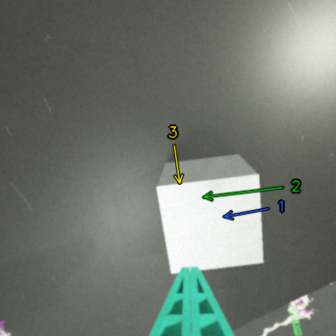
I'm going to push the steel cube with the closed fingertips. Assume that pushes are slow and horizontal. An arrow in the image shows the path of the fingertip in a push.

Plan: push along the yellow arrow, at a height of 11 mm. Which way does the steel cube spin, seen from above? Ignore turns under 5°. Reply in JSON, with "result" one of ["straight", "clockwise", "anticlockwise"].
{"result": "anticlockwise"}
